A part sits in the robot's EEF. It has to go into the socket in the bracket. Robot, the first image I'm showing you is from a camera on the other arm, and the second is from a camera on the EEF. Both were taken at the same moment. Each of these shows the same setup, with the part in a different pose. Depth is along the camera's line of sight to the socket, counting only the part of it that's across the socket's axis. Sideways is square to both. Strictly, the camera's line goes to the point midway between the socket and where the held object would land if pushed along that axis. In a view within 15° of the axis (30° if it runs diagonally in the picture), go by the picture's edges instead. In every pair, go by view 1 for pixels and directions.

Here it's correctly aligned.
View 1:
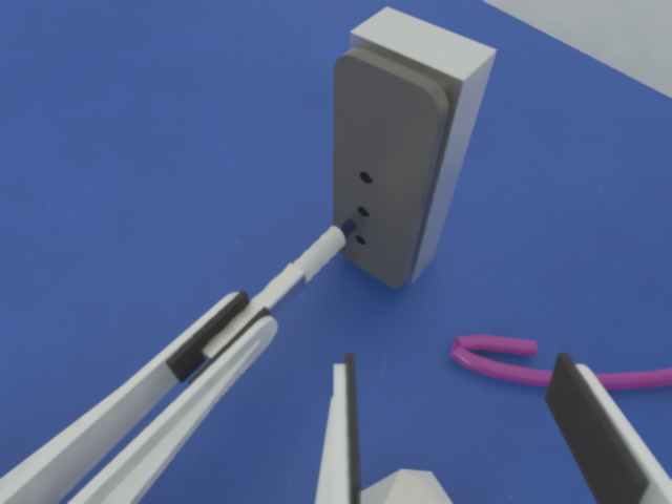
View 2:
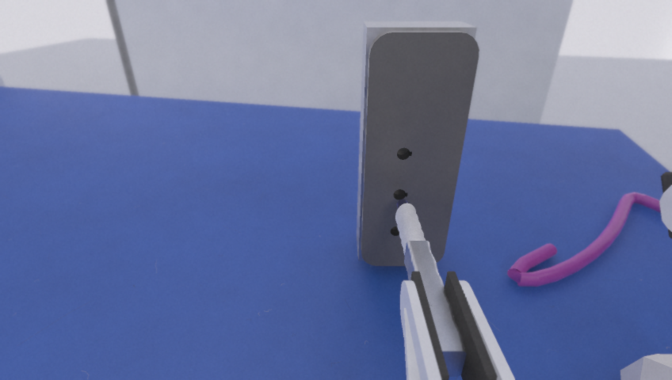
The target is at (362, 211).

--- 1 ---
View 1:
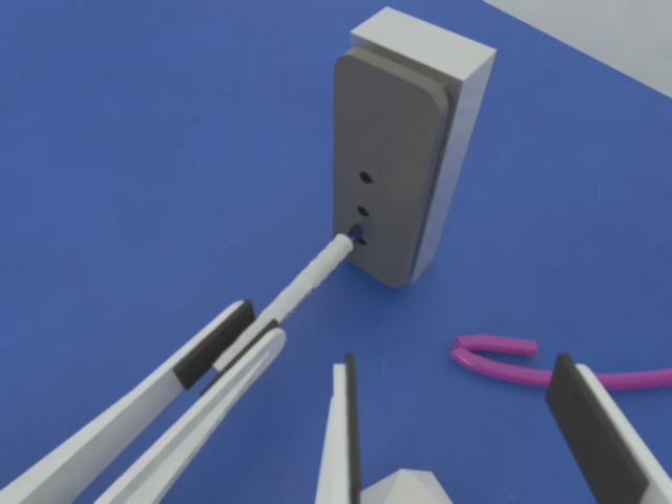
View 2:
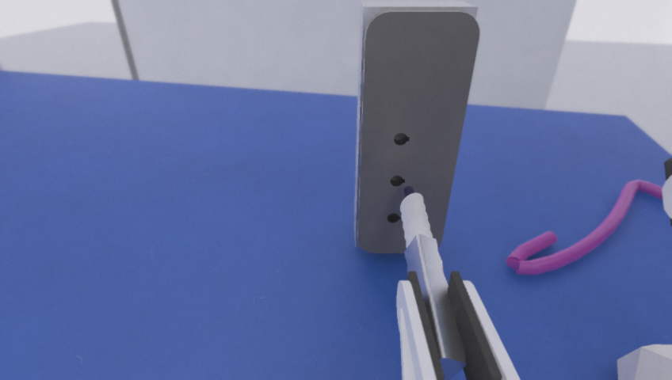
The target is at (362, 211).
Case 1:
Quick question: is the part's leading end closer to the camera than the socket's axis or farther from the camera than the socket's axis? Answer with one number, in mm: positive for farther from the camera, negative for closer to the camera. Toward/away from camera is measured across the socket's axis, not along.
-1.6

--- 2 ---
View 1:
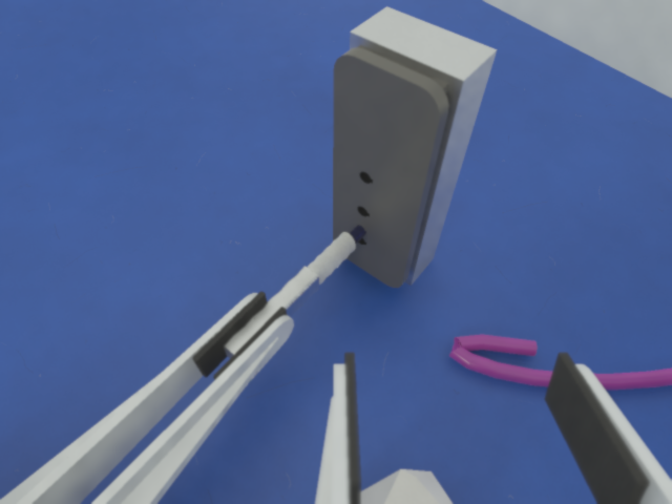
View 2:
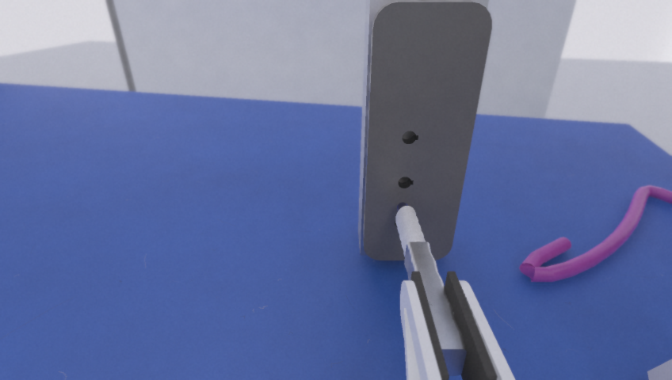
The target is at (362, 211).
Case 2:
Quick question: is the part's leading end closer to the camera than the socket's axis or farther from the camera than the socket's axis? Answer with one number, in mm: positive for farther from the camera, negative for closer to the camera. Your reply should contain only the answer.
9.9

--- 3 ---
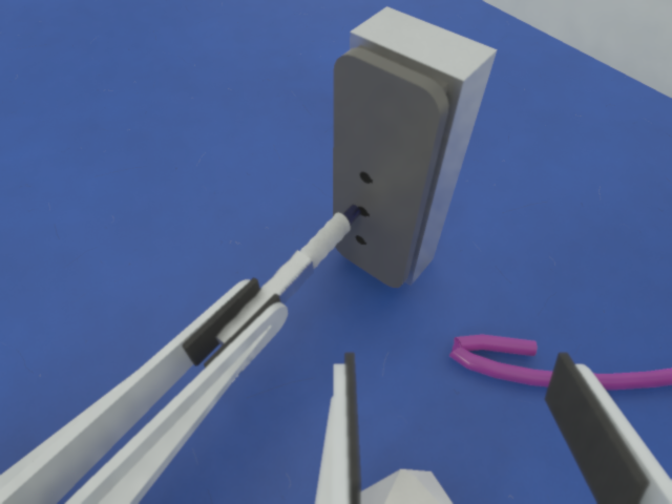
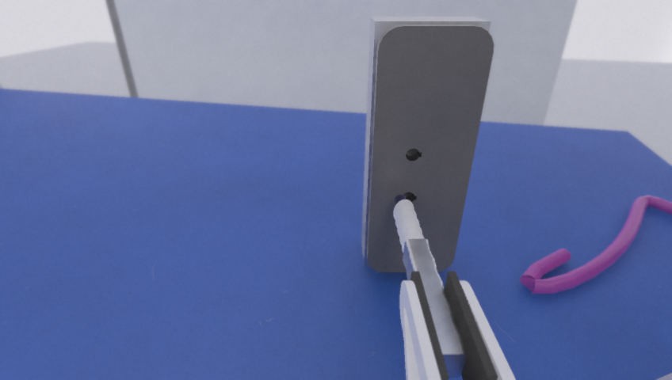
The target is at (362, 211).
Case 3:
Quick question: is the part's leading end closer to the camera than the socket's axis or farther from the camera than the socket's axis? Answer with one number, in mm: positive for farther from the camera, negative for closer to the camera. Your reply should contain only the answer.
1.9

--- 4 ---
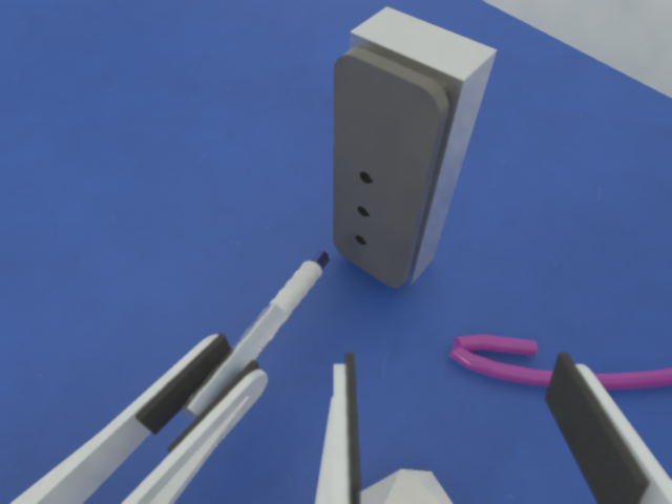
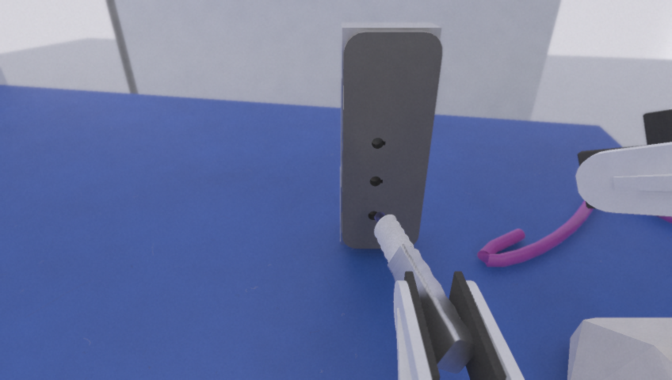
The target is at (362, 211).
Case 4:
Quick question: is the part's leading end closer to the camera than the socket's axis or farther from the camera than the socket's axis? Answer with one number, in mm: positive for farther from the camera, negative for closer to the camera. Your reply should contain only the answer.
3.4
